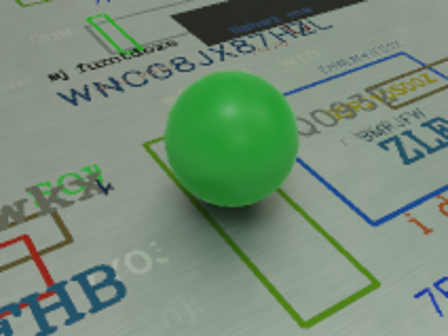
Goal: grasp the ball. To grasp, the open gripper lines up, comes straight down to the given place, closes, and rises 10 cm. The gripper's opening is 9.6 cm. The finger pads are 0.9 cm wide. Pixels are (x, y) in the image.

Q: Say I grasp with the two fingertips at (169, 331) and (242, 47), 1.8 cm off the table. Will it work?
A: Yes
